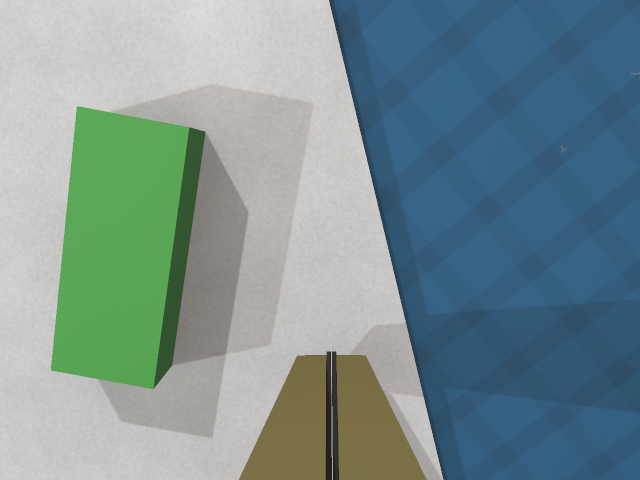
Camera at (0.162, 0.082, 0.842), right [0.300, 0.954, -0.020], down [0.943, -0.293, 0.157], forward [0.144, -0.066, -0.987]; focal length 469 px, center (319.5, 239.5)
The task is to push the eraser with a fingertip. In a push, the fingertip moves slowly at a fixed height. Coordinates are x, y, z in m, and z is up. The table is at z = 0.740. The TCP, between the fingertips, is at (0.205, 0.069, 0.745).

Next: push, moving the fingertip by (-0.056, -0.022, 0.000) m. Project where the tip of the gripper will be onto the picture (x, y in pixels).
(149, 158)

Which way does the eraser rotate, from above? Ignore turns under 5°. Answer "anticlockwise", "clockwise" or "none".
anticlockwise

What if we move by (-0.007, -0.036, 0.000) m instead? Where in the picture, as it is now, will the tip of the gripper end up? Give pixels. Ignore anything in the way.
(166, 388)
